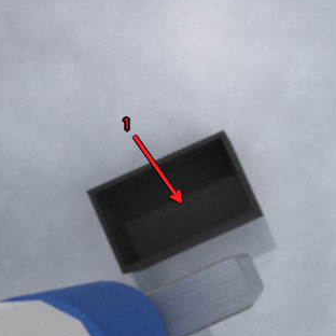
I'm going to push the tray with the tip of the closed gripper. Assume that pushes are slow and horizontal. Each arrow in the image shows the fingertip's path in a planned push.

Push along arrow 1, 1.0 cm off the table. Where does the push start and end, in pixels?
From (134, 136) to (180, 200)

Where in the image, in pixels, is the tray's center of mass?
(181, 204)

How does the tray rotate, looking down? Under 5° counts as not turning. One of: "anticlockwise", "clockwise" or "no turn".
no turn
